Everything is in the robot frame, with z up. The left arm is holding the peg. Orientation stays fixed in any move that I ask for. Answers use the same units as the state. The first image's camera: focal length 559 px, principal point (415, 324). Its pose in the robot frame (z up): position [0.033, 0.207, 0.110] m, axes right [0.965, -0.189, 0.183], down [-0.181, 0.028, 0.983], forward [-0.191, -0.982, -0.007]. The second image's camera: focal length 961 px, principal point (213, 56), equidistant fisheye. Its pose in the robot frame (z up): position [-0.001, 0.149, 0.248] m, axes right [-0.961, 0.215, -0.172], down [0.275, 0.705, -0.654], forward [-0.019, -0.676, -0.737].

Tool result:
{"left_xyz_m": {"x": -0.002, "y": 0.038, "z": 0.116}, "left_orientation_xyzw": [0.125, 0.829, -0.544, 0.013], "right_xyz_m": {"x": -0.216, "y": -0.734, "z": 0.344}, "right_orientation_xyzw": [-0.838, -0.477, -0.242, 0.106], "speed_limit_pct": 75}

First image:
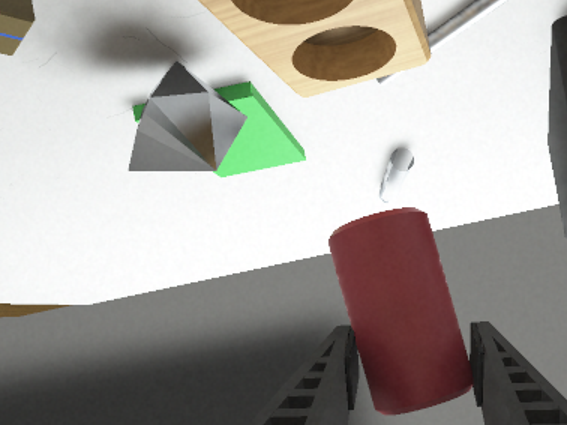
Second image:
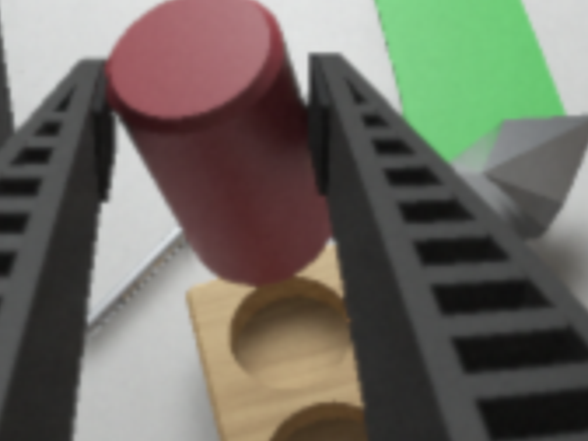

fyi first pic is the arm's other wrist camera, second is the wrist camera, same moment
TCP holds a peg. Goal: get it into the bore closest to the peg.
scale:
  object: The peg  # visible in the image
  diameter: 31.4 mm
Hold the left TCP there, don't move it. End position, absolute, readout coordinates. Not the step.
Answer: {"x": -0.002, "y": 0.038, "z": 0.116}
